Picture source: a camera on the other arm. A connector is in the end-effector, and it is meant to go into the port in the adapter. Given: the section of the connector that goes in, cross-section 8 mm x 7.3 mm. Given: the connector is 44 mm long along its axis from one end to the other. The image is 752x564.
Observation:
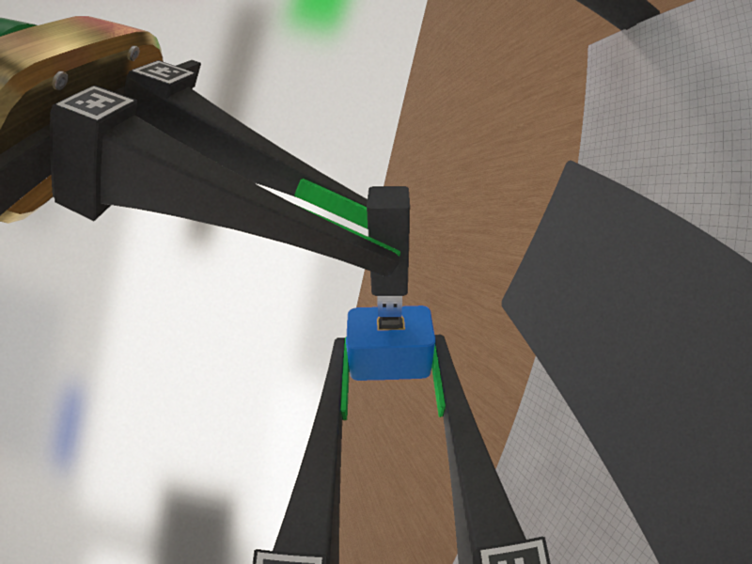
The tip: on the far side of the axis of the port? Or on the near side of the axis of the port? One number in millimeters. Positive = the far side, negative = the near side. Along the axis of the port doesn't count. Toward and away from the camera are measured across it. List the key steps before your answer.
Tip at (390, 309), port at (390, 320)
Gap along the axis ≈ 4.5 mm
Pushed straight in, it lands at (390, 318)
Its miss has a component of 2.6 px to the far side
Scale that way ≈ 2.05 px/mm
Offset = 2.6 / 2.05 = 1.3 mm
Answer: +1.3
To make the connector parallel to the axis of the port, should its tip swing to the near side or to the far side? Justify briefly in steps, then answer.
Tip at (390, 309)
30 mm back along its center line: (389, 238)
If it were straight, that would be at (389, 236)
The difference has a component of 2.4 px to the near side
At about 1.9 px/mm, that's 2.4 / 1.9 = 1.3 mm
Its back end leans asin(1.3 / 30) = 2° that way, so its tip points to the far side
Answer: Near side
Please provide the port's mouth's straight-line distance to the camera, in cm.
13.3 cm
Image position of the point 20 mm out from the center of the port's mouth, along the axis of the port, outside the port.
(390, 276)
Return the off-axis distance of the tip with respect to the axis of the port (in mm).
1.3
